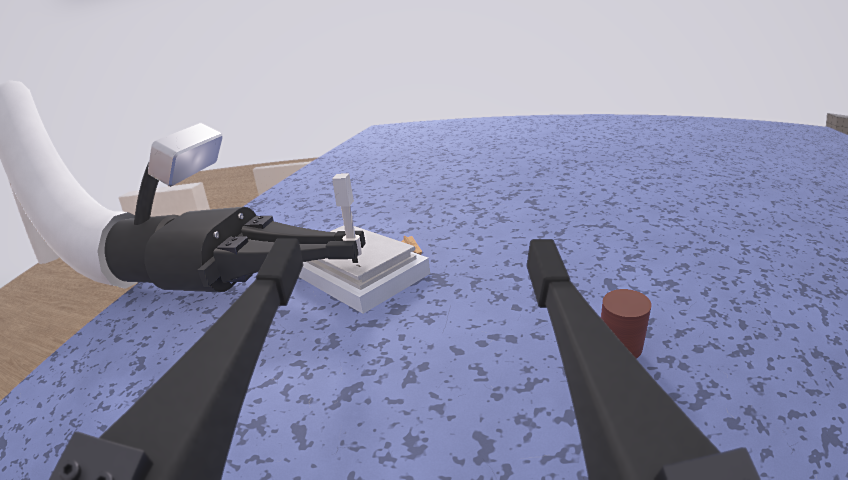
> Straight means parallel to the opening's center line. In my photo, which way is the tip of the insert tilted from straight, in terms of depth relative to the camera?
Away from the camera
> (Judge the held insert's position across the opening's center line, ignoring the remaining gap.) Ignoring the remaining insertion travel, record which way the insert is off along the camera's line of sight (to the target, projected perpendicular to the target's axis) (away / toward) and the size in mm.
Away, 2.8 mm
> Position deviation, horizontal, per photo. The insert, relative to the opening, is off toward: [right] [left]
Left
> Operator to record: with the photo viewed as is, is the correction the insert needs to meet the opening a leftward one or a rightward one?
Rightward
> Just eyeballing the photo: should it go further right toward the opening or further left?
It should go further right.
